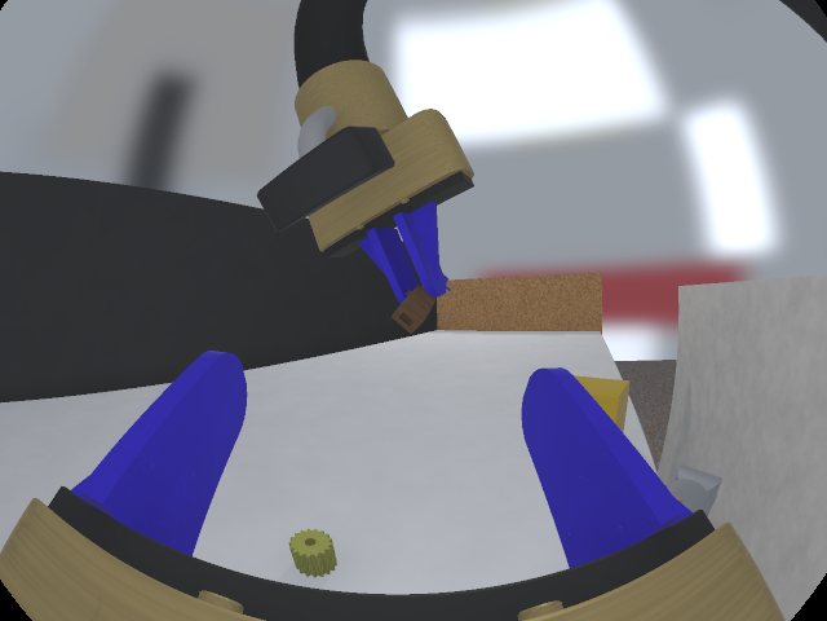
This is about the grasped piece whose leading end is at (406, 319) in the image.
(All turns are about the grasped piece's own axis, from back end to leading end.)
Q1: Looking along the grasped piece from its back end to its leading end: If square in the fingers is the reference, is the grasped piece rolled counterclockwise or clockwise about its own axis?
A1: Clockwise
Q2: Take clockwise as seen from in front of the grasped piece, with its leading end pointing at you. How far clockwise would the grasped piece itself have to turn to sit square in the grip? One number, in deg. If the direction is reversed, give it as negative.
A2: 22
